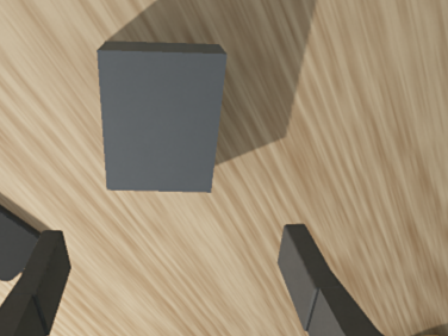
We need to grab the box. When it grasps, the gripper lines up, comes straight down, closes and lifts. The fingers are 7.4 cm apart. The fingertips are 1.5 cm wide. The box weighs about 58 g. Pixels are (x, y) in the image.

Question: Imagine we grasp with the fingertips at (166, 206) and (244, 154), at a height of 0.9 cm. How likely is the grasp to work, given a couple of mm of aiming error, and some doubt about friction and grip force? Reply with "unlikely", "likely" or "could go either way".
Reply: unlikely
